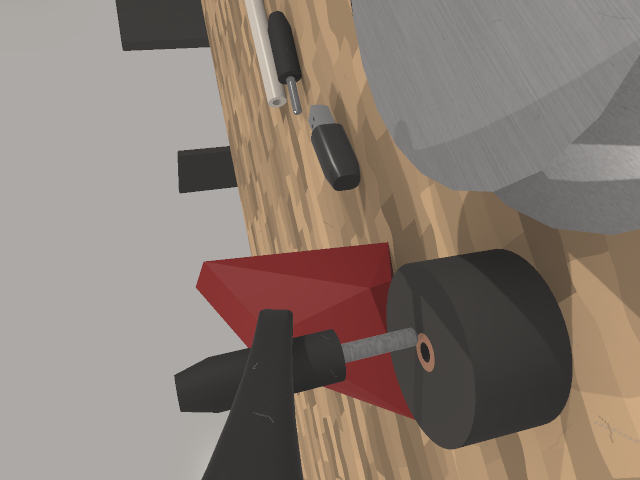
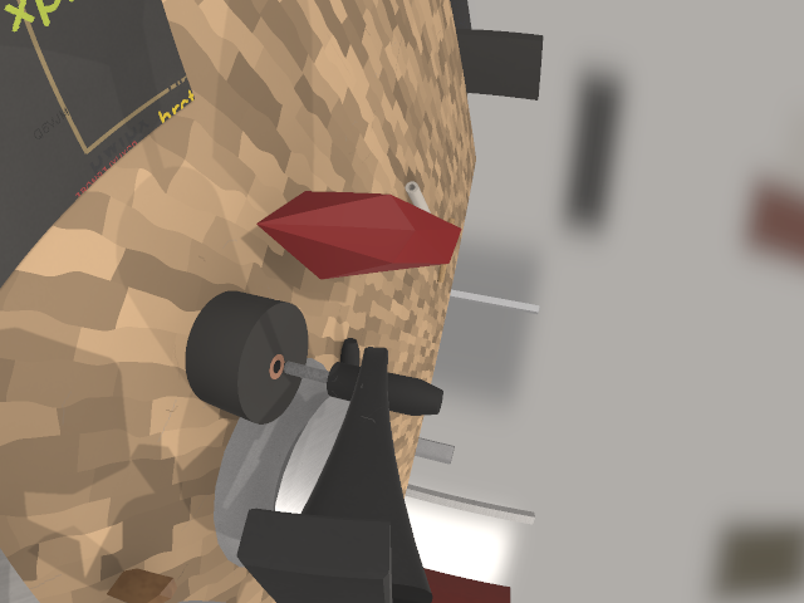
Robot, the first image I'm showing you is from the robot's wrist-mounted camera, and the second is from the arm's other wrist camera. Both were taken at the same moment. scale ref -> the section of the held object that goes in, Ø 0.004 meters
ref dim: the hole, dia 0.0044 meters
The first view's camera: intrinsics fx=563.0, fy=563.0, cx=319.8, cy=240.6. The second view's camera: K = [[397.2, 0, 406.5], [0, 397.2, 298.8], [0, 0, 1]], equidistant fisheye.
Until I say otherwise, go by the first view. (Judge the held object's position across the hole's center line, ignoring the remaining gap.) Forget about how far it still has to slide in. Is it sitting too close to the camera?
No
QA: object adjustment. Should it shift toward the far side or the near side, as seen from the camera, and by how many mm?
Near side, 0.6 mm
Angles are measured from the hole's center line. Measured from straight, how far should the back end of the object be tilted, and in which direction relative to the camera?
1.8°, toward the camera
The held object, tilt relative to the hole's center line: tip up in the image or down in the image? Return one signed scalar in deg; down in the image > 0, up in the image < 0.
-1.7
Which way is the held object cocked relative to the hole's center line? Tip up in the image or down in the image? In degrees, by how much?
up, 1.7°
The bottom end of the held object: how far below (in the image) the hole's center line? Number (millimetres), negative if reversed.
-3.8
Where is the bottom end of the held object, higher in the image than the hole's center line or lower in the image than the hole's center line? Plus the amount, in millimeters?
higher, 3.8 mm
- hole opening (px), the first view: (425, 352)
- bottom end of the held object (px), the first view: (415, 336)
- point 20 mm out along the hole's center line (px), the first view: (337, 371)
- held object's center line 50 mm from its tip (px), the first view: (181, 392)
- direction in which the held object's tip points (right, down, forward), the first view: [0.95, -0.18, 0.25]
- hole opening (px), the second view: (277, 366)
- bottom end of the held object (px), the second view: (286, 366)
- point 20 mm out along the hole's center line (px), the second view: (332, 383)
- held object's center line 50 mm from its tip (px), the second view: (437, 401)
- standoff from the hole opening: 1.1 mm
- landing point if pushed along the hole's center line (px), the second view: (283, 366)
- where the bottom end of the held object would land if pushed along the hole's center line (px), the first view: (419, 335)
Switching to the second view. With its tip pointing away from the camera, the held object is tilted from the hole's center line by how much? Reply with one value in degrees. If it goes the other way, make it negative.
1.8
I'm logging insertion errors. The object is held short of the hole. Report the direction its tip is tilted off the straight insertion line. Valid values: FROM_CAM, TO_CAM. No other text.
FROM_CAM
